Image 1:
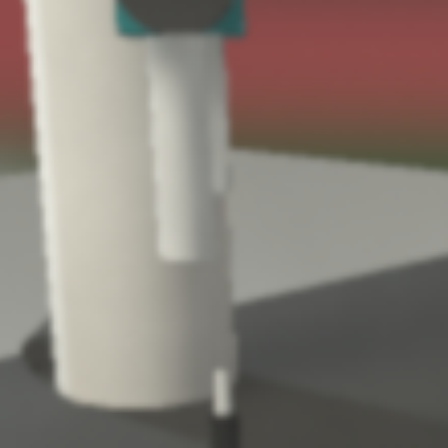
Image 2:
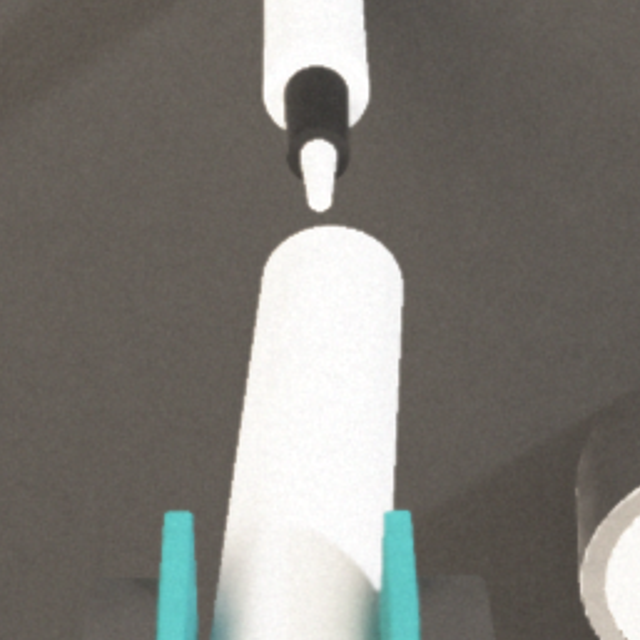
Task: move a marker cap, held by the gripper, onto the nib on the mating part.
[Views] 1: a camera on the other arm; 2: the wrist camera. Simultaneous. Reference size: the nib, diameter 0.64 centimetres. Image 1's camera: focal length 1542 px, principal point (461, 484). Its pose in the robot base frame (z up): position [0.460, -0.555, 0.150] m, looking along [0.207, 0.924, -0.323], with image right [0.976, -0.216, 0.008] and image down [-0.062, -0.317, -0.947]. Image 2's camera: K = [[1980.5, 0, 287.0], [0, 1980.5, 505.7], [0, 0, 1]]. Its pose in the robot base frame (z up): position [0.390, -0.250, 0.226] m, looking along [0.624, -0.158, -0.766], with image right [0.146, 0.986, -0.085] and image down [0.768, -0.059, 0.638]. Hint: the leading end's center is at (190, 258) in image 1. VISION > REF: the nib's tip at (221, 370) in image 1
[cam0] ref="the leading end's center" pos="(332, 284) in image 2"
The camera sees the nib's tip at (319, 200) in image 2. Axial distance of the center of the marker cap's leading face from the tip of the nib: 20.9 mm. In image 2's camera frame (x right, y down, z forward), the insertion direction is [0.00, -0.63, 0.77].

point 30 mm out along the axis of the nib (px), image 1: (214, 207)
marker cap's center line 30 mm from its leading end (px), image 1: (181, 89)
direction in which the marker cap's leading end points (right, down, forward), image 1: [0.00, 0.95, 0.31]
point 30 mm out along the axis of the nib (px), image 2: (326, 406)
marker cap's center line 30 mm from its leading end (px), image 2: (308, 536)
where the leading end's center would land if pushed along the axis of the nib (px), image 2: (327, 150)
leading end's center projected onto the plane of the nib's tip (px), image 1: (195, 370)
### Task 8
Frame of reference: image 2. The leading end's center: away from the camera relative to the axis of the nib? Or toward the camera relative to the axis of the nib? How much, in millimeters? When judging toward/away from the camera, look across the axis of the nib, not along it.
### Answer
toward, 4.9 mm
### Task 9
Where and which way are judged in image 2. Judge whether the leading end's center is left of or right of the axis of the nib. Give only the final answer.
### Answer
right
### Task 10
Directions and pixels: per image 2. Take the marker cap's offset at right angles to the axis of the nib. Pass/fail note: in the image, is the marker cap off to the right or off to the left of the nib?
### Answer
Off to the right
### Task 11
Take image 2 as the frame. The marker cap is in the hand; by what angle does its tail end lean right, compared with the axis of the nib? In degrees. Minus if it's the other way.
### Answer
-4.3
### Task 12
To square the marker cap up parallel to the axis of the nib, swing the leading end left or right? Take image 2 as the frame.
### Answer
left
